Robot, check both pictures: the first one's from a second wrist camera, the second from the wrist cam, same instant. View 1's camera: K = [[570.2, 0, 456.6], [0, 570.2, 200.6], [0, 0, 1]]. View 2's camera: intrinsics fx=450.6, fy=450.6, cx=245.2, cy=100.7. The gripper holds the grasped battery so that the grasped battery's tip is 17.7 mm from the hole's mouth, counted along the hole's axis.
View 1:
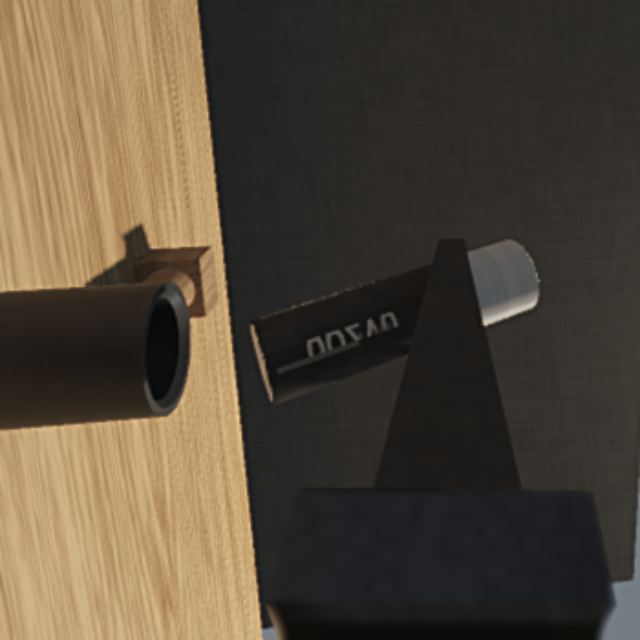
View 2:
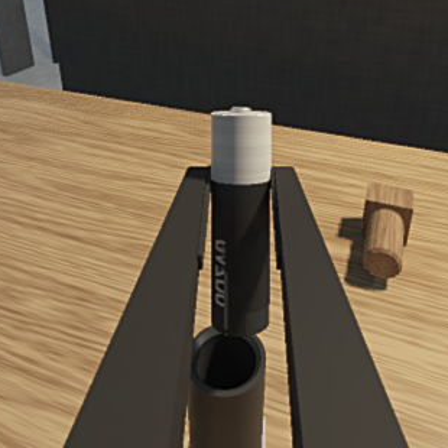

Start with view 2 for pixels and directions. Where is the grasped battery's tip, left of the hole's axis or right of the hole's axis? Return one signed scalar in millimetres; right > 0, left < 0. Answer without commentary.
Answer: 4.5
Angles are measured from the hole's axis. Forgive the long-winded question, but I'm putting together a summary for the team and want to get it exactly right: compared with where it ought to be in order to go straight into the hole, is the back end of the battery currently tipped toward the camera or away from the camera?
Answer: Away
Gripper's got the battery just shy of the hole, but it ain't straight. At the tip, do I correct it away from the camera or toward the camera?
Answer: Away
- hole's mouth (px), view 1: (169, 347)
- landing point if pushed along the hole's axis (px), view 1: (172, 369)
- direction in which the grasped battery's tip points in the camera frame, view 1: [-0.88, 0.23, -0.42]
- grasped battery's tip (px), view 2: (240, 321)
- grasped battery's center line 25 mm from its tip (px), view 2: (240, 241)
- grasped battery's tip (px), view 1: (261, 362)
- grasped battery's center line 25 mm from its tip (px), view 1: (373, 323)
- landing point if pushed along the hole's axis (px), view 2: (239, 361)
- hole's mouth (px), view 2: (225, 356)
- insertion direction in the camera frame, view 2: [-0.02, 0.92, 0.39]
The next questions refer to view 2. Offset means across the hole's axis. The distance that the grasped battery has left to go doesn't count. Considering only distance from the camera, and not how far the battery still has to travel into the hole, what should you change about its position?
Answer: Move it farther from the camera
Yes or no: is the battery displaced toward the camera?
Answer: Yes
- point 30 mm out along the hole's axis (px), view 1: (319, 337)
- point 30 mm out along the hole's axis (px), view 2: (225, 287)
